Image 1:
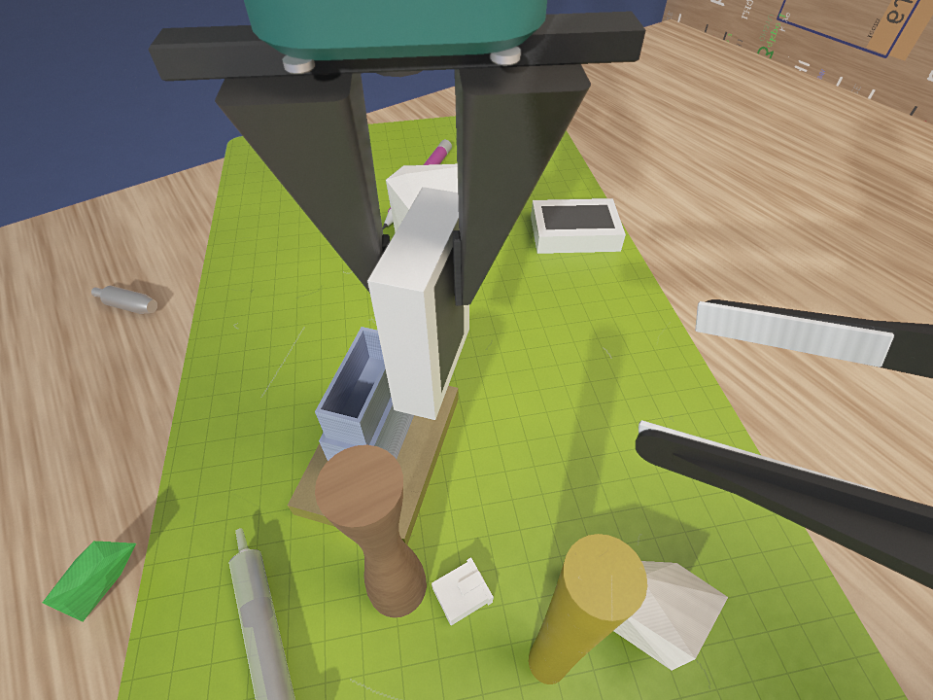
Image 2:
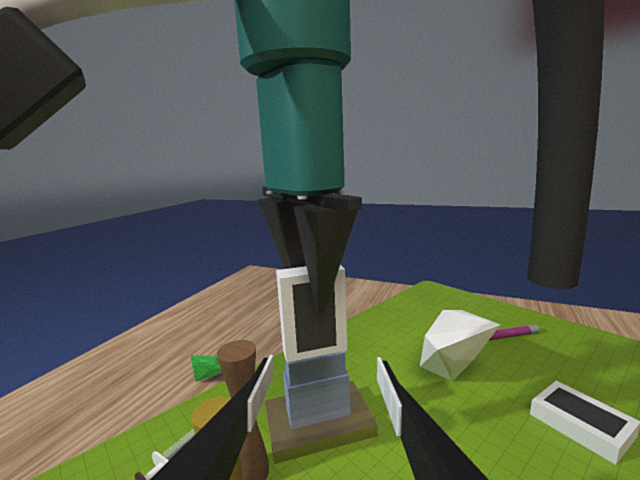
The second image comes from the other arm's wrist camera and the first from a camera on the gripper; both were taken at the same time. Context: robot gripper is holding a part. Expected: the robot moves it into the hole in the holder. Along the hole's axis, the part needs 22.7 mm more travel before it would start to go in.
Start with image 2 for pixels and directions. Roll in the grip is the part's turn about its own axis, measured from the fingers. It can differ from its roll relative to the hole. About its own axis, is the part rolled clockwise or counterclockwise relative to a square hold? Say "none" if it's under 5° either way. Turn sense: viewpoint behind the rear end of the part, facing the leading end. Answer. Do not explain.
clockwise
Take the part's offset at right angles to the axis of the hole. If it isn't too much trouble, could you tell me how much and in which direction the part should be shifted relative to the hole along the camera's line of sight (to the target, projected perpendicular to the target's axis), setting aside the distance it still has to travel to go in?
34 mm away from the camera
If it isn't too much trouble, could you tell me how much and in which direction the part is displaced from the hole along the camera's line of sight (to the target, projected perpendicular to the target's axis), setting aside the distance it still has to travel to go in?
34 mm toward the camera
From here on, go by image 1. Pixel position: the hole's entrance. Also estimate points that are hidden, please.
(360, 371)
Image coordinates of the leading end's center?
(434, 367)
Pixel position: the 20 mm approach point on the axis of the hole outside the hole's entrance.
(351, 337)
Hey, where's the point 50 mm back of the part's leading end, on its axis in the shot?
(423, 247)
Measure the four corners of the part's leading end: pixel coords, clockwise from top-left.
(432, 321), (469, 328), (435, 420), (394, 410)
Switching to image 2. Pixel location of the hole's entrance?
(314, 351)
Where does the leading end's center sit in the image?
(314, 350)
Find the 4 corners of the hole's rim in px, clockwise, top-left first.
(286, 351), (336, 341), (342, 351), (290, 362)
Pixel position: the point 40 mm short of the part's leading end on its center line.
(311, 292)
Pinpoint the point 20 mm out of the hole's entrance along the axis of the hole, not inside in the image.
(313, 327)
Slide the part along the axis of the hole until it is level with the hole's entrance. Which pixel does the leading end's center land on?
(316, 381)
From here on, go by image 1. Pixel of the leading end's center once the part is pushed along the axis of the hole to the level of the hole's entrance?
(437, 405)
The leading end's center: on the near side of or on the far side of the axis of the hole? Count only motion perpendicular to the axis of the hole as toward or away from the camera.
near side
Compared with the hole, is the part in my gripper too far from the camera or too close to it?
It's too close to the camera.
